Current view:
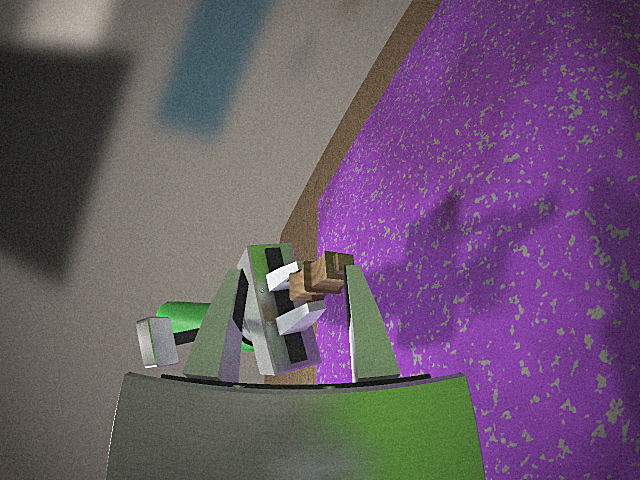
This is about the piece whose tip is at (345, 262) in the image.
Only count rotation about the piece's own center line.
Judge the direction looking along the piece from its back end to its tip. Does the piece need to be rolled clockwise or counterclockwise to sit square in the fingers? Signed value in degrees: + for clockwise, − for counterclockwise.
12
